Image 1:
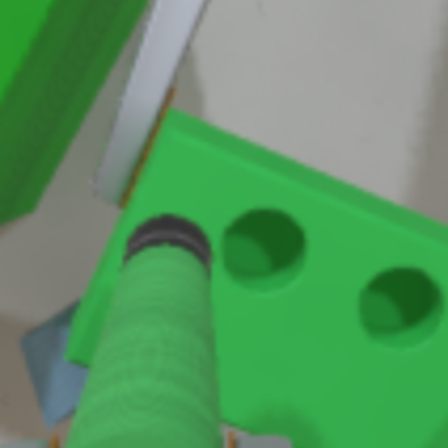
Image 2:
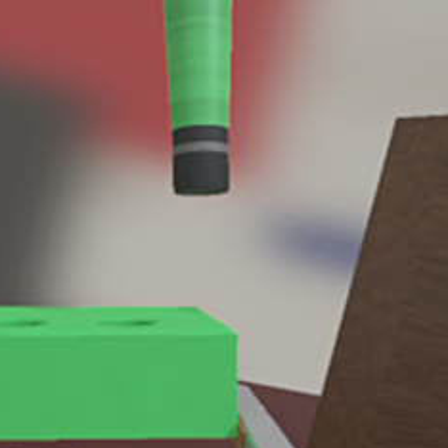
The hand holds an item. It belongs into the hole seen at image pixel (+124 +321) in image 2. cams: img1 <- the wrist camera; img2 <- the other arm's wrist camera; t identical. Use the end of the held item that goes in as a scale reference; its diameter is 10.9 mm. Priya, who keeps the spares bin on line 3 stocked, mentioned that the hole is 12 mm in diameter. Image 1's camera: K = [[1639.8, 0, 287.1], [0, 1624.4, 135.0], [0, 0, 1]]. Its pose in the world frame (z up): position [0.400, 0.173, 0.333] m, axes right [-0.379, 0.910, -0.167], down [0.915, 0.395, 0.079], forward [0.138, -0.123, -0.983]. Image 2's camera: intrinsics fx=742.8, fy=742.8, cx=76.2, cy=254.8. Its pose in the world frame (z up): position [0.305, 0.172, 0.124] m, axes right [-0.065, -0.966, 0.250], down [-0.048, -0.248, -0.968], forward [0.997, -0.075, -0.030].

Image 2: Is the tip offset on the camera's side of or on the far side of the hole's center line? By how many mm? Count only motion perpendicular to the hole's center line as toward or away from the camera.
Far side, 2 mm
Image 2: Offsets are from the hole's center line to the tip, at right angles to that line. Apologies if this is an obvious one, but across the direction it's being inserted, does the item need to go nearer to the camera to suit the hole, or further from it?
nearer
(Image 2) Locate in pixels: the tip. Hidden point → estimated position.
[201, 192]
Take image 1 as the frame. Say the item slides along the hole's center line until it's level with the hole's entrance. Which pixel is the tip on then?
[169, 209]
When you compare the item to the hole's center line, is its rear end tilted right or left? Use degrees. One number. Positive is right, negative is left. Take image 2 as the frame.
-1
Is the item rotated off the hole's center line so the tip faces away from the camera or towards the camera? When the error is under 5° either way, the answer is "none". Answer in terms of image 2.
Towards
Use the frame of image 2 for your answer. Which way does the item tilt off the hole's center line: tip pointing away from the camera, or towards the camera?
Towards
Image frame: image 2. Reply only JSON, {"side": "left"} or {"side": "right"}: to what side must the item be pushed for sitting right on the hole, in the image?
{"side": "left"}
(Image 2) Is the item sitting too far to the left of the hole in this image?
No
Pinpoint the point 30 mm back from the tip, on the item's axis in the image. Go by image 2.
[198, 40]
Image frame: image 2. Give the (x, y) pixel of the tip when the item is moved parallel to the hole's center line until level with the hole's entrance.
[200, 321]
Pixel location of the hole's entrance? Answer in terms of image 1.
[264, 252]
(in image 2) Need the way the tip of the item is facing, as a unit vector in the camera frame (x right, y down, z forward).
[0.01, 1.00, -0.06]
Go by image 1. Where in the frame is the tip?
[168, 253]
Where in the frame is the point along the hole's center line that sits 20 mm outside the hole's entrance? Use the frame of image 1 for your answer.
[273, 290]
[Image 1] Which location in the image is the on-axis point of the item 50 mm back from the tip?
[147, 434]
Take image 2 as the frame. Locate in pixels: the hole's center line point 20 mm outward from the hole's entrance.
[124, 218]
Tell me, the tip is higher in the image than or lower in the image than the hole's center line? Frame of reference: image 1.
Higher
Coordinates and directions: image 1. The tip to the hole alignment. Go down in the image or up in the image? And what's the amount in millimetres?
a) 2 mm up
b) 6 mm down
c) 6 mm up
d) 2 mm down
b
